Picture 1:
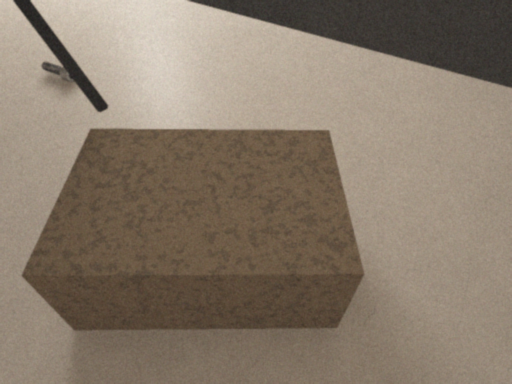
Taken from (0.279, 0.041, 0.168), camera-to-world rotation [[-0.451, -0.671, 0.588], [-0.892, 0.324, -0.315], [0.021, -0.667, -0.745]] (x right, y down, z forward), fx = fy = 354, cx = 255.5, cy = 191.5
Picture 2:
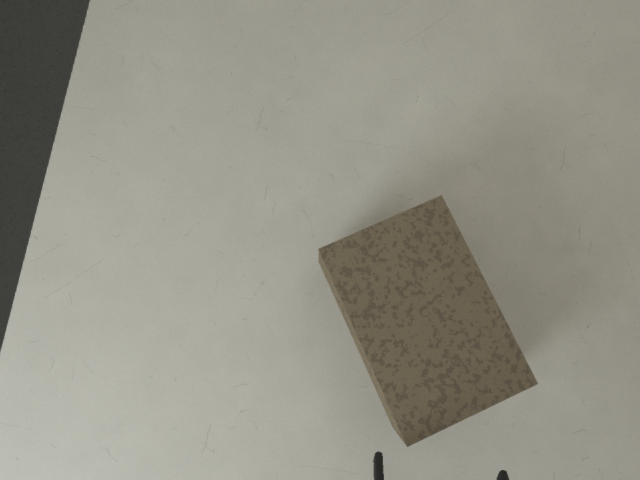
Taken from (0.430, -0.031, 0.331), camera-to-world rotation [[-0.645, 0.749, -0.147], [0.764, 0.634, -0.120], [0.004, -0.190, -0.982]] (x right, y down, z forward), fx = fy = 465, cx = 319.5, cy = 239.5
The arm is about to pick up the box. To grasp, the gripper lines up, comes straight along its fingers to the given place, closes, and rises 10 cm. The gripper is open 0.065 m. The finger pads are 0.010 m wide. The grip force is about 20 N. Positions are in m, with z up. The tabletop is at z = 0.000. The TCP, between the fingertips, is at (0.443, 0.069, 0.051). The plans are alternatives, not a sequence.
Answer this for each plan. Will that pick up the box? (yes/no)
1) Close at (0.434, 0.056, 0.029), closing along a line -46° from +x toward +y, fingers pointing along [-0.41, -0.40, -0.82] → no
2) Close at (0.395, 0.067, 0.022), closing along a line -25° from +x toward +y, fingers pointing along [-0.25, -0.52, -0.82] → no
